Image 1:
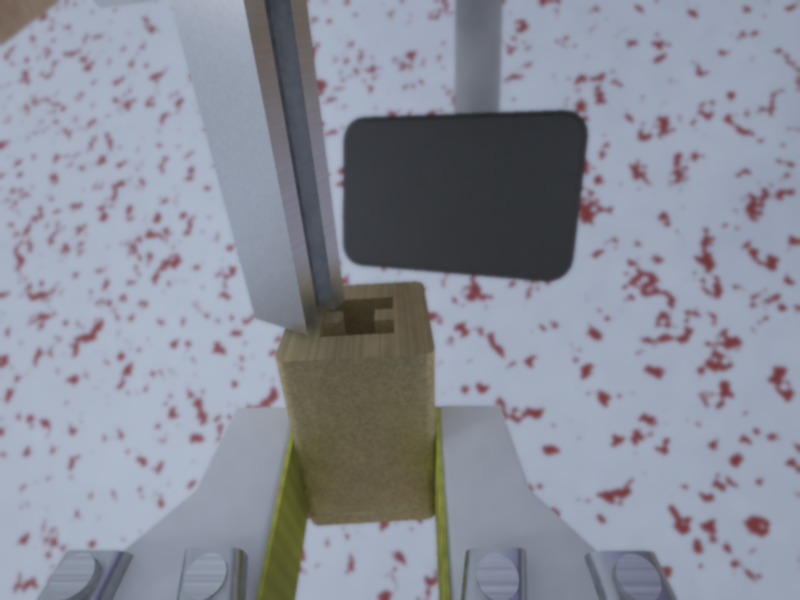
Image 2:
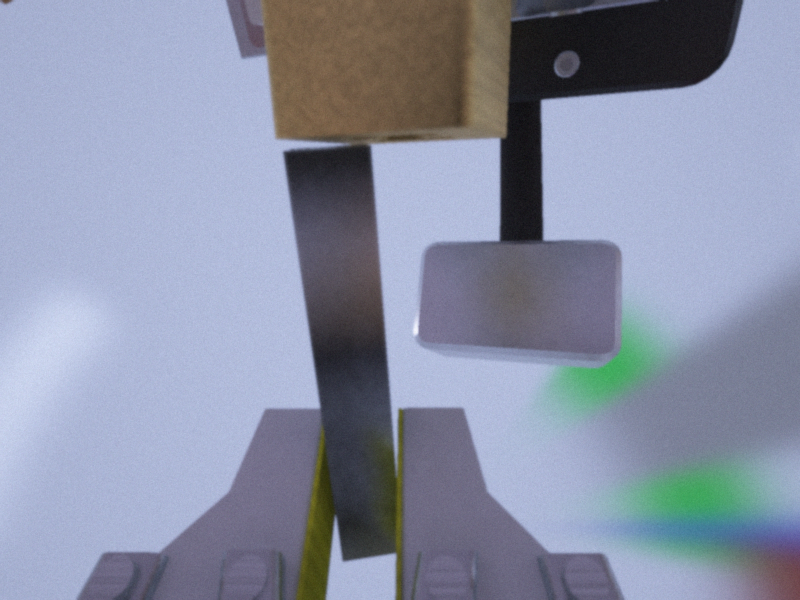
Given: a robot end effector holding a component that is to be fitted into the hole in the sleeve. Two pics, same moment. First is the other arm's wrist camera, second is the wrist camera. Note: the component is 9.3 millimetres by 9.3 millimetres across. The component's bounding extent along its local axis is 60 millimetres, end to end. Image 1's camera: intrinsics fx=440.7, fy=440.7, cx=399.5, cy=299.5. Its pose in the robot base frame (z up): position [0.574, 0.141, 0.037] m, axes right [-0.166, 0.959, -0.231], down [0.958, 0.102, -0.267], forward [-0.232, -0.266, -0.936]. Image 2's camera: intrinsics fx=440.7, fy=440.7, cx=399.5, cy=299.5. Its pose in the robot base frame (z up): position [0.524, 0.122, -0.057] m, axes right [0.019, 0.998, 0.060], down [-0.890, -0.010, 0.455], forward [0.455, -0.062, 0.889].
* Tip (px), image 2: (328,147)

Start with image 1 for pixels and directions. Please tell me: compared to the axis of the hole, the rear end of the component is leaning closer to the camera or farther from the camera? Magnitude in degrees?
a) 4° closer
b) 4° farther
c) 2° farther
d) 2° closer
a

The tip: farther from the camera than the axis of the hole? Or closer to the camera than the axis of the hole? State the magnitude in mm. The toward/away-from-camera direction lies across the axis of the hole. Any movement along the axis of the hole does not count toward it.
3.1 mm farther

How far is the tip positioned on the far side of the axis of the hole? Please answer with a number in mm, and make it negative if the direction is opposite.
3.1
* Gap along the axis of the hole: 0.6 mm
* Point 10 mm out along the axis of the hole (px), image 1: (351,251)

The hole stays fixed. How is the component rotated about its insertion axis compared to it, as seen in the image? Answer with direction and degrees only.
clockwise 29 degrees
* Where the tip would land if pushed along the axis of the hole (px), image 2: (327,141)

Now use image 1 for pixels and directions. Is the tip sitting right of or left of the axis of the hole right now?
Left

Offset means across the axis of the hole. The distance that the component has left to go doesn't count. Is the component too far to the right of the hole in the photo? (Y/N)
N
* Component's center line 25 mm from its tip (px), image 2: (349,341)
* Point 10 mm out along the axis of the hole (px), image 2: (403,228)
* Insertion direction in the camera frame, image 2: [-0.03, -0.96, -0.29]
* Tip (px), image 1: (301,309)
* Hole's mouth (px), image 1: (358,315)
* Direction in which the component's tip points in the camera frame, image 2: [-0.06, -0.93, -0.36]
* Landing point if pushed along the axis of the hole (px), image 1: (301,313)
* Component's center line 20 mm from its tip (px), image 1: (274,173)
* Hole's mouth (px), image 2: (401,138)

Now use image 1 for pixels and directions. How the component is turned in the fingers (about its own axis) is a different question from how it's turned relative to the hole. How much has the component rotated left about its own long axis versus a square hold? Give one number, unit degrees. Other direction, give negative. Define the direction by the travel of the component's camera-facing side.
8
